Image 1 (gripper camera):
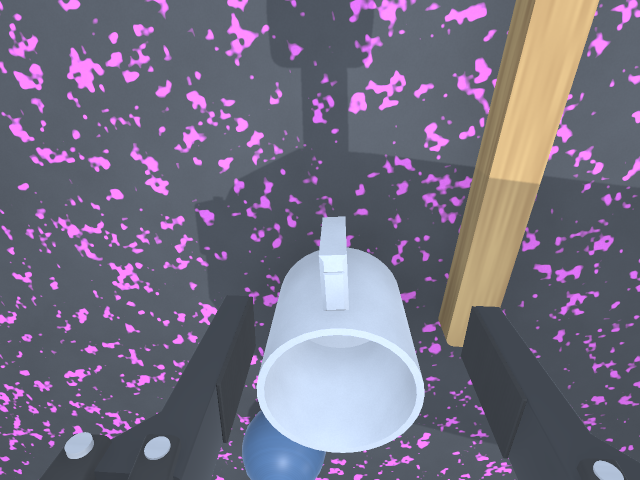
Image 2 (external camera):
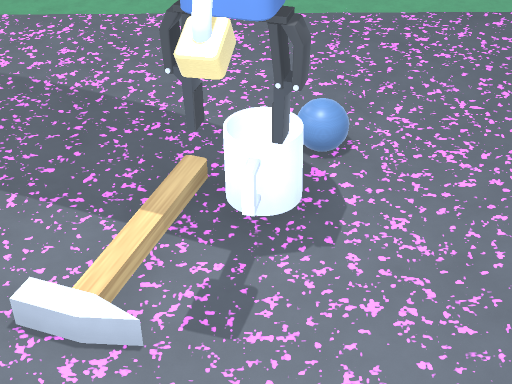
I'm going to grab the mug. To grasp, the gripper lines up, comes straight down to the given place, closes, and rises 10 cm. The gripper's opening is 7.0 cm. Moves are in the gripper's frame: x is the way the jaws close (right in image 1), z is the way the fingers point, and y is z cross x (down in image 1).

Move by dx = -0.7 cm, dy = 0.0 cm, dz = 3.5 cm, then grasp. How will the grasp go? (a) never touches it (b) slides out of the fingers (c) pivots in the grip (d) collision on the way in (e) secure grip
a

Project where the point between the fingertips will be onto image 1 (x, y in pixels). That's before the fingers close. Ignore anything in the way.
(338, 274)

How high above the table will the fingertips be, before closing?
7.2 cm

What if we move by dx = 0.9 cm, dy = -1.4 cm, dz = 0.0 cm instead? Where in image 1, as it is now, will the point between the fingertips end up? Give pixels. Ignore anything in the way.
(392, 291)

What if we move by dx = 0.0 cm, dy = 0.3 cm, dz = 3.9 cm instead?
(354, 276)
